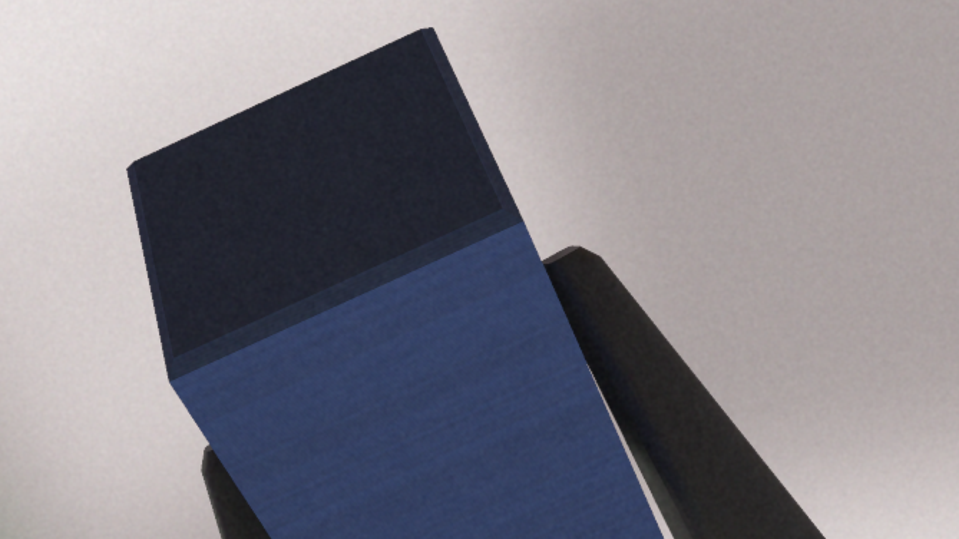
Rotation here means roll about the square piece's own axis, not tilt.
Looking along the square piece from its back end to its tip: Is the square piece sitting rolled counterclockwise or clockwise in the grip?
Counterclockwise

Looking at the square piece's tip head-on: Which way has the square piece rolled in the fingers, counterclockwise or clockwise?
Clockwise

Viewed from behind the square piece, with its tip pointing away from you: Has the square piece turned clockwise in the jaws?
No

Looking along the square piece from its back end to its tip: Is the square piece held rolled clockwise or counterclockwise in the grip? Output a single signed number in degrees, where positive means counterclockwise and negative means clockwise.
13
